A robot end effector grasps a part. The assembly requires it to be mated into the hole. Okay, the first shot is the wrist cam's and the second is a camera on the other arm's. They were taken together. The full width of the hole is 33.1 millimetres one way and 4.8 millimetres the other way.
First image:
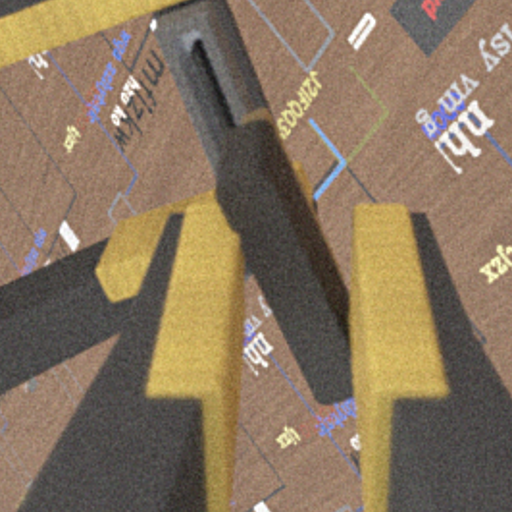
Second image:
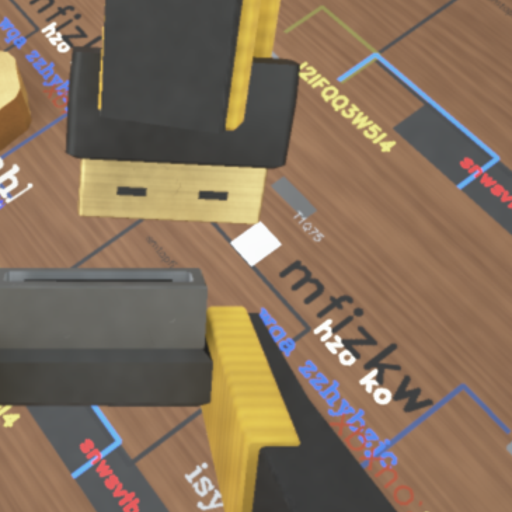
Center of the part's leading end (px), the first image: (294, 199)
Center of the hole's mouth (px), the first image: (223, 127)
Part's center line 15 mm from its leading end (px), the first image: (294, 246)
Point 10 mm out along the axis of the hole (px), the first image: (220, 147)
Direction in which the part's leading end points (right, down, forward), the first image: [-0.01, -0.41, 0.91]
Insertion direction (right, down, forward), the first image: [-0.04, -0.34, 0.94]
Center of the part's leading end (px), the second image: (168, 216)
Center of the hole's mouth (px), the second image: (98, 276)
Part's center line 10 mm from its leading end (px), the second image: (173, 163)
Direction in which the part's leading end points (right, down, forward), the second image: [-0.06, 0.91, 0.41]
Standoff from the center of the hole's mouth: 9 mm
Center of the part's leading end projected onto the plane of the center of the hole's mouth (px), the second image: (166, 261)
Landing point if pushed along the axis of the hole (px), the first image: (293, 179)

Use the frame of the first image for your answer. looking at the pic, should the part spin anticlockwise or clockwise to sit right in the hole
clockwise

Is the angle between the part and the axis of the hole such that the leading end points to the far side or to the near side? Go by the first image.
Near side

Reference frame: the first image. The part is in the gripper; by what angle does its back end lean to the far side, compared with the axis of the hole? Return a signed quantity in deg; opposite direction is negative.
5

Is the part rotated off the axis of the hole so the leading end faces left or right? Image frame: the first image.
Right

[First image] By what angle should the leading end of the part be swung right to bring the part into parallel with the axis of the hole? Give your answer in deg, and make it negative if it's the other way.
-2

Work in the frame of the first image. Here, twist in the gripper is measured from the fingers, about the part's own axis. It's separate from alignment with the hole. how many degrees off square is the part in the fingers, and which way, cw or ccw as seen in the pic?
22° ccw

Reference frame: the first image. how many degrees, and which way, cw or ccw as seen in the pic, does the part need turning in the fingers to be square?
22° cw

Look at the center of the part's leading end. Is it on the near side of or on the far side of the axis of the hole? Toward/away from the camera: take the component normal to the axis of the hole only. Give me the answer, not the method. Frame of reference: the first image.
Far side

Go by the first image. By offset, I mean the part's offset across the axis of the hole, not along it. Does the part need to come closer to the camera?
Yes.
